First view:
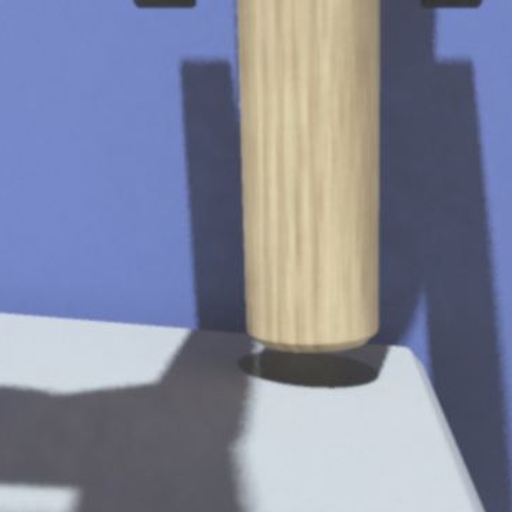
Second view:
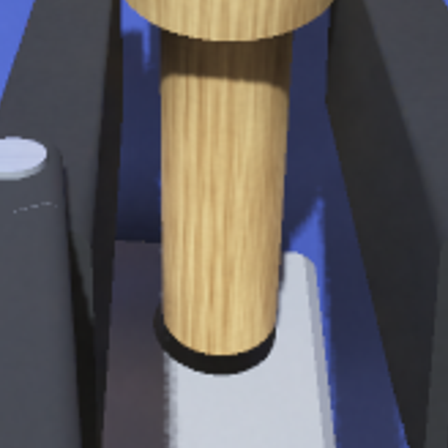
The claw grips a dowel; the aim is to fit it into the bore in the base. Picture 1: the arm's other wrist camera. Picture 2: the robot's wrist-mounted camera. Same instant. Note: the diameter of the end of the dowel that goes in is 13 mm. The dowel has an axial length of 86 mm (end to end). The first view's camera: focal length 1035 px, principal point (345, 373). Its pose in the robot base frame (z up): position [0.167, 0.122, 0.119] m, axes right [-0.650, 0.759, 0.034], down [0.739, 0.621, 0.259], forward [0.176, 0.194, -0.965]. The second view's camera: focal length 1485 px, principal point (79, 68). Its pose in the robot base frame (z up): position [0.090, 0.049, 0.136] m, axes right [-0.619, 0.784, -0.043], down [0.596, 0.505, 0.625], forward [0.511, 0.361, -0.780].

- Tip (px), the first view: (312, 338)
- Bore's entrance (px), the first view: (308, 368)
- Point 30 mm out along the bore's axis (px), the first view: (335, 61)
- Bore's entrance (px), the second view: (214, 327)
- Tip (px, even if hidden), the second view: (219, 317)
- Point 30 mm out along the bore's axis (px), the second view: (246, 136)
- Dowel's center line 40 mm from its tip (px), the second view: (226, 44)
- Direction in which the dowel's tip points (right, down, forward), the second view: [0.04, 0.78, 0.63]
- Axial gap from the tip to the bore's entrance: 3.4 mm
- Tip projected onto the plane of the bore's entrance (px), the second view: (215, 336)
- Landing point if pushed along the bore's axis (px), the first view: (309, 372)
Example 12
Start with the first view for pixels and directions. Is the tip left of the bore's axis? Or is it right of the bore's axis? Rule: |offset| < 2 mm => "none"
none
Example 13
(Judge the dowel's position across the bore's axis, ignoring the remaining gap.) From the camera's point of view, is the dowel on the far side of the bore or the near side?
The near side
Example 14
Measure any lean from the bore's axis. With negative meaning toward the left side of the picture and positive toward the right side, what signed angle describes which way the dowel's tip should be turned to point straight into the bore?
-6°
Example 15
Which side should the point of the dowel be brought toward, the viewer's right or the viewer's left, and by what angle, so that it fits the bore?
The viewer's left, 6°
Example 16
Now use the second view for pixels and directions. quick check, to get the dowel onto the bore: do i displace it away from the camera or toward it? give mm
away from the camera, 1.4 mm
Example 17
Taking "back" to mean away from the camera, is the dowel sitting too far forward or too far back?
too far forward
